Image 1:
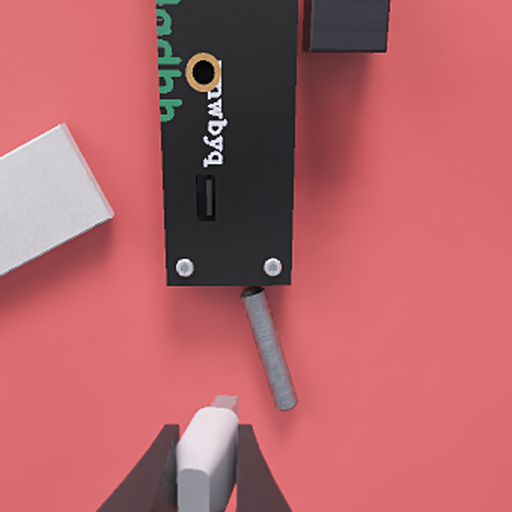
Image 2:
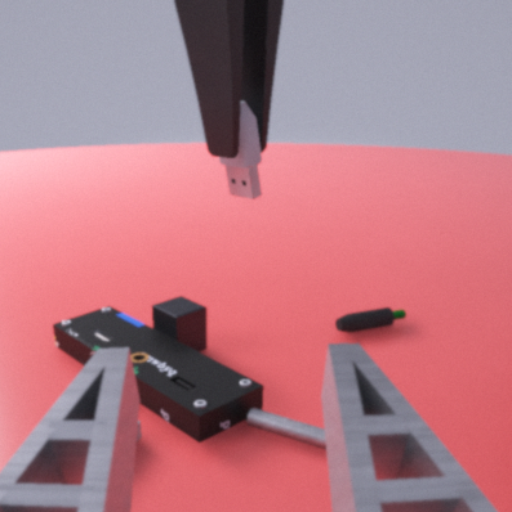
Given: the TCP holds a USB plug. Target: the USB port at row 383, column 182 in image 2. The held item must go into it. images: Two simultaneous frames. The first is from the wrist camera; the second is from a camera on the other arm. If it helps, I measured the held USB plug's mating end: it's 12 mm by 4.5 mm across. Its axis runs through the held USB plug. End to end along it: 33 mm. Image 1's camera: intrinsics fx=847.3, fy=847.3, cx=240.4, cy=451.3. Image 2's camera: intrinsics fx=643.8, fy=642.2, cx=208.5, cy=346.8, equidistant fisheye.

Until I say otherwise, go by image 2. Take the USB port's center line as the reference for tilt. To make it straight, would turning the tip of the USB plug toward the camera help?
Yes
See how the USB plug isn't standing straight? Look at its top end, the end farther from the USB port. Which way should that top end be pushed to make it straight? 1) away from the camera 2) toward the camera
1
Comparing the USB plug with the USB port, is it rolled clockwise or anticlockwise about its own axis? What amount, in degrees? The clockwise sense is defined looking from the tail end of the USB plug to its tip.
0°
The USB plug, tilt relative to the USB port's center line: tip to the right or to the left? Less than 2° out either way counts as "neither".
right
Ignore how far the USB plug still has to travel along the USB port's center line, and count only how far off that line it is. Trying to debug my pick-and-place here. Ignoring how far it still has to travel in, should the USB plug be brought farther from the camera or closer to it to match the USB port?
Farther
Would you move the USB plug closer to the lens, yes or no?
No
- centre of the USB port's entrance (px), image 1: (205, 198)
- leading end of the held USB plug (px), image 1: (227, 423)
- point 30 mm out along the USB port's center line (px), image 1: (203, 216)
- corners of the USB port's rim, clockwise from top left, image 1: (195, 174), (214, 174), (215, 221), (196, 221)
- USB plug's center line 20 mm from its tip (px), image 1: (208, 462)
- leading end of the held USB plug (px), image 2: (245, 195)
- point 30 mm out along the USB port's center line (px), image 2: (180, 319)
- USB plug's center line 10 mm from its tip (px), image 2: (241, 168)
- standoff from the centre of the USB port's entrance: 86.4 mm
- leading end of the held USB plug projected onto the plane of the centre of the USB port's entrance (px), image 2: (242, 407)
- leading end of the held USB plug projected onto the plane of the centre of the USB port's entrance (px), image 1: (226, 308)
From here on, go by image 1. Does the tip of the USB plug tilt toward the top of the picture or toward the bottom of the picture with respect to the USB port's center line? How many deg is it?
2° down
